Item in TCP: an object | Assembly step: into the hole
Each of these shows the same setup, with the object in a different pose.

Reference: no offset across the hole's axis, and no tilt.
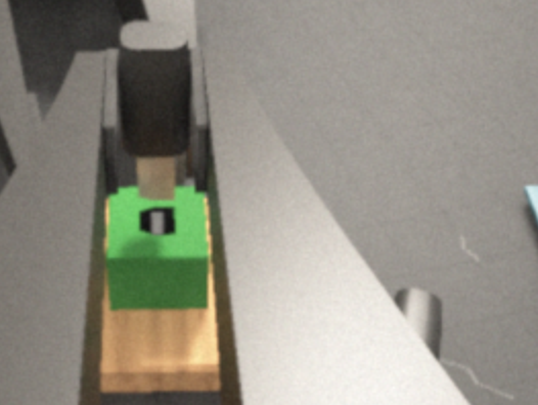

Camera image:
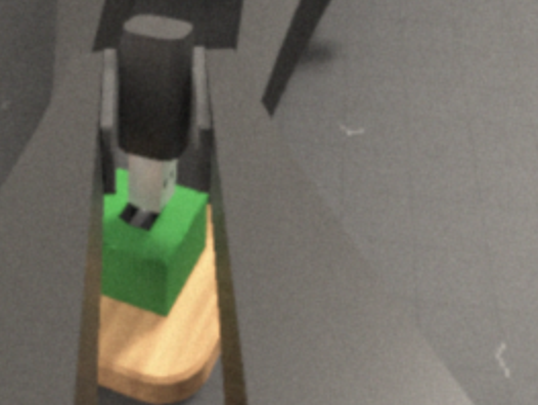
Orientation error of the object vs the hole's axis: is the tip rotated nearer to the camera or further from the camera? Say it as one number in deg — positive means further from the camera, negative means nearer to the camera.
-10
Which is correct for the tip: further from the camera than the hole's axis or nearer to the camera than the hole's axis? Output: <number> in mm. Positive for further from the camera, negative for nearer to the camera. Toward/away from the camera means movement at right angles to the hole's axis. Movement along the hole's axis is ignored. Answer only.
-0.1
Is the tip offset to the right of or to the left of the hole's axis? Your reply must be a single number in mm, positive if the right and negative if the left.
1.8
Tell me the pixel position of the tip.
(149, 199)

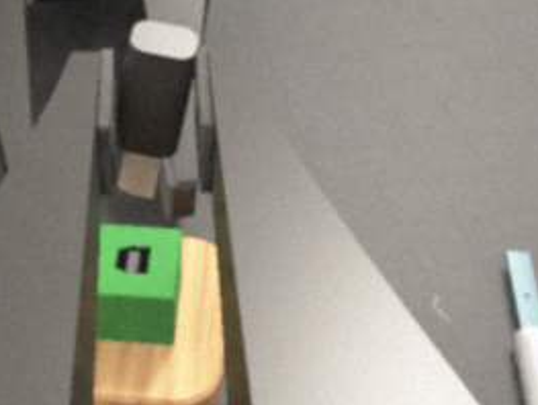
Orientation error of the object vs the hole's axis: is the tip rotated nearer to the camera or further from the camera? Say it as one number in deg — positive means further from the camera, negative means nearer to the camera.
4
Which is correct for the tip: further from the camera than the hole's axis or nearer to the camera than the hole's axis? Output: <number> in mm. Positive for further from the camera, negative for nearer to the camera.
-3.5
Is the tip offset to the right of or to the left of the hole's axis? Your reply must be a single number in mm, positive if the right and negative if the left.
1.7
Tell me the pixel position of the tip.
(137, 181)

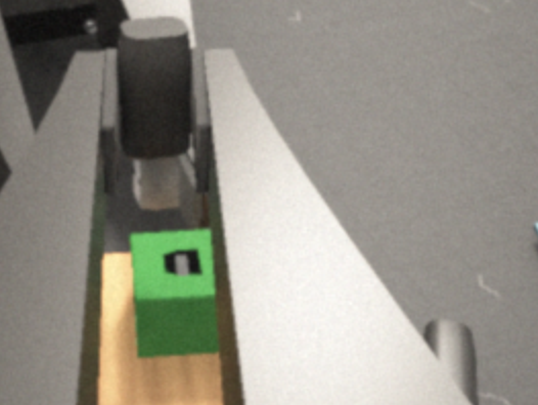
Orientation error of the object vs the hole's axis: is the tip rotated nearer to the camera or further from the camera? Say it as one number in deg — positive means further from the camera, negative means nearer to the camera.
-2
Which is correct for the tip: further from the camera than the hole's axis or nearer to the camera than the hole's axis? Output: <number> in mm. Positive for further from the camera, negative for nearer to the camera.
0.3
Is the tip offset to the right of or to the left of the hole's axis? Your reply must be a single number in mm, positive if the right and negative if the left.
-5.1
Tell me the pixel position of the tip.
(155, 198)

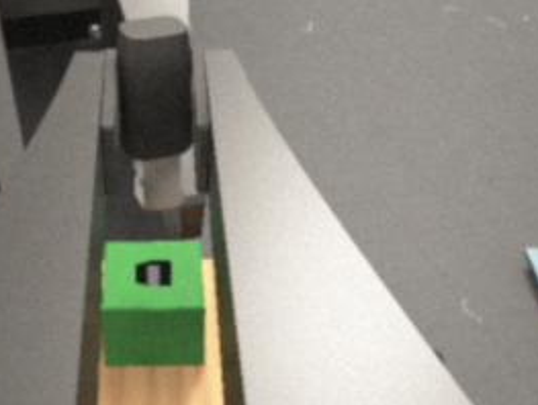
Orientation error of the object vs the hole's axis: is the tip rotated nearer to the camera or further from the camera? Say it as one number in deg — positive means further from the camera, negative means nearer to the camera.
-3
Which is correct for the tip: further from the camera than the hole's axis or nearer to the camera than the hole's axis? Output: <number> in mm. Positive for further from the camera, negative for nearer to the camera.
1.1
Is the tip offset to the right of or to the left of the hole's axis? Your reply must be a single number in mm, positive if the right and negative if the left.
1.1
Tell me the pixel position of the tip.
(157, 199)
